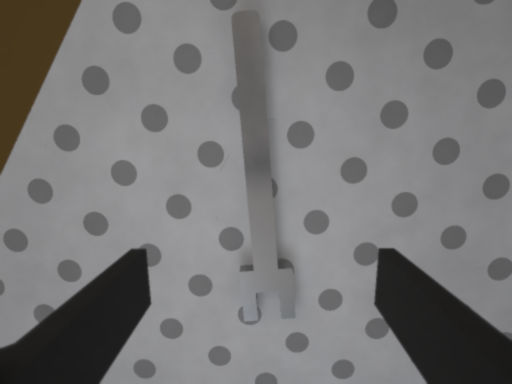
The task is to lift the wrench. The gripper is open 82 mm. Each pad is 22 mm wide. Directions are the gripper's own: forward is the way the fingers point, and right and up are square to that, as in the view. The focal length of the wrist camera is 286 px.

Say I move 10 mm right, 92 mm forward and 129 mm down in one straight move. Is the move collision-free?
Yes.

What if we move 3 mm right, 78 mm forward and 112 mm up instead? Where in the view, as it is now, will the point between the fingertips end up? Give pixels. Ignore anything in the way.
(265, 21)

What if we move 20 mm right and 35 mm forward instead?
(302, 241)

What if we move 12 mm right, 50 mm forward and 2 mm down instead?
(284, 235)

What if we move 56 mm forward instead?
(261, 227)
